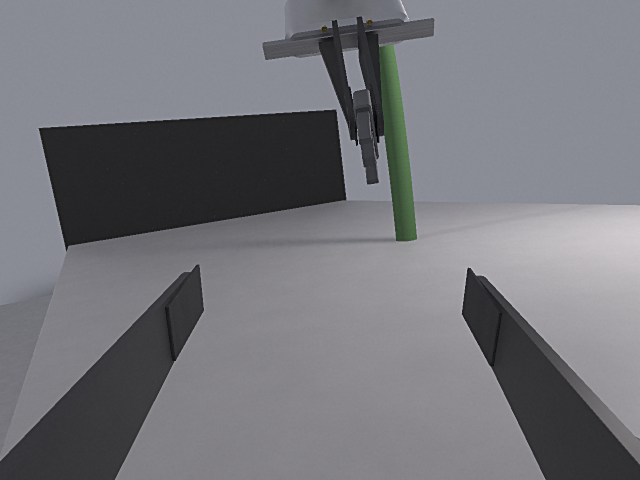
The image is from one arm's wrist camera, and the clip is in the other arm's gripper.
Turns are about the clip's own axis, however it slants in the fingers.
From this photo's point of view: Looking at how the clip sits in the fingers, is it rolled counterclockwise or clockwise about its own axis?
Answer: Counterclockwise
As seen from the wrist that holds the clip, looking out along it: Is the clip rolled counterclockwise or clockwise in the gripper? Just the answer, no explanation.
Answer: Clockwise
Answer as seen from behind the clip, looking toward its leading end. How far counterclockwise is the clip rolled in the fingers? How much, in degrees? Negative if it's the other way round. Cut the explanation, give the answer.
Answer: -6
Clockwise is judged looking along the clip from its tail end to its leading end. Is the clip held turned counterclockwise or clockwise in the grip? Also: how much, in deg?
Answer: Clockwise, 6 degrees
